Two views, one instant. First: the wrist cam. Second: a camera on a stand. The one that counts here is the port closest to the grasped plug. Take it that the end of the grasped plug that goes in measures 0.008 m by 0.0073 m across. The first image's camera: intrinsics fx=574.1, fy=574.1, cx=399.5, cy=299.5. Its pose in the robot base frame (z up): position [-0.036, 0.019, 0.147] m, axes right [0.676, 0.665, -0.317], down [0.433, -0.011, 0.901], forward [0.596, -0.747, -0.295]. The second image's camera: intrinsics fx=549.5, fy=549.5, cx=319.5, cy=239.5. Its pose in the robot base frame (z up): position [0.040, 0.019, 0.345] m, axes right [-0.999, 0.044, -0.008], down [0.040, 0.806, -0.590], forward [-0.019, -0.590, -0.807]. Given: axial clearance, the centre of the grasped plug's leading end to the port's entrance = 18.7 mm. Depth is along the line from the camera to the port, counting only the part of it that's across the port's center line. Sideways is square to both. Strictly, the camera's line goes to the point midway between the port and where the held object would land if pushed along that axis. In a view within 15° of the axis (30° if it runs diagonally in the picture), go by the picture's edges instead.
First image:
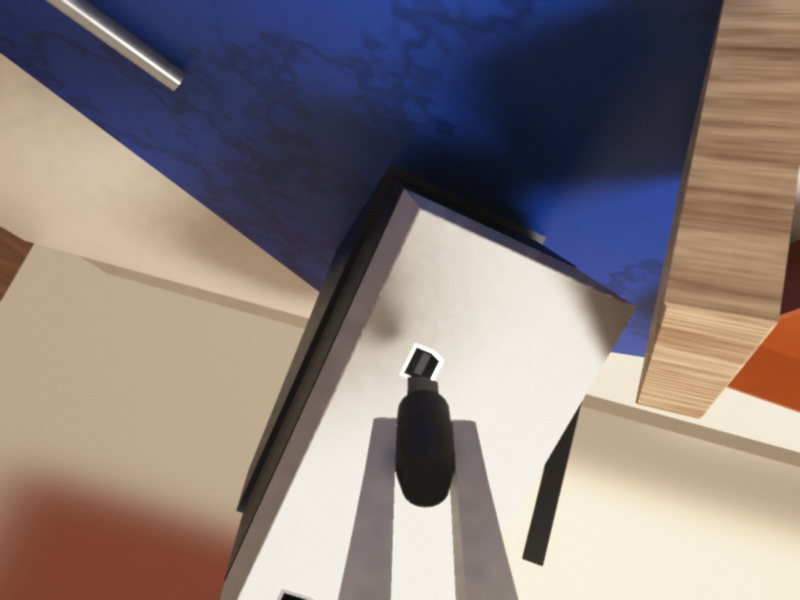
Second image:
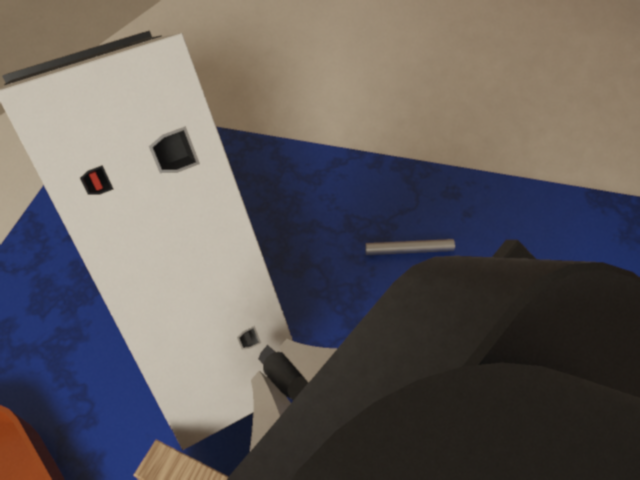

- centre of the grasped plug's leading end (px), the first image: (422, 391)
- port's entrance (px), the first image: (422, 365)
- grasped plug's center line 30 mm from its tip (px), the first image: (425, 467)
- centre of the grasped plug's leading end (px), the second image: (267, 355)
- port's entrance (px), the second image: (248, 339)
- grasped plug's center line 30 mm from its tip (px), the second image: (296, 384)
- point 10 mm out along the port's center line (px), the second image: (255, 349)
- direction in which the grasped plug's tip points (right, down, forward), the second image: [-0.45, -0.19, 0.87]
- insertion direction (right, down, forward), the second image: [-0.42, -0.29, 0.86]
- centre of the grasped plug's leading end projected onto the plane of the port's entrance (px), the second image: (254, 336)
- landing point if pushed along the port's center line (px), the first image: (414, 360)
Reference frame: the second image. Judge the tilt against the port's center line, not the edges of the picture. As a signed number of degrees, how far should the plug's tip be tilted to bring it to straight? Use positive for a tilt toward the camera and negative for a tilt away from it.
+4°
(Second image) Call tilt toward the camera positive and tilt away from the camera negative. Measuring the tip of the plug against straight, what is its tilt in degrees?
-4°
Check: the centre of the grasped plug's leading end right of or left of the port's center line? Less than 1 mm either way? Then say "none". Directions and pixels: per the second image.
right
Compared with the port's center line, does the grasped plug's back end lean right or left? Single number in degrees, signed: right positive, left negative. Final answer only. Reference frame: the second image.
5
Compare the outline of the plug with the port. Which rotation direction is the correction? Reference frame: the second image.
Clockwise
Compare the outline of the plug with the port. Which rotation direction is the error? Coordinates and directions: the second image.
Counterclockwise
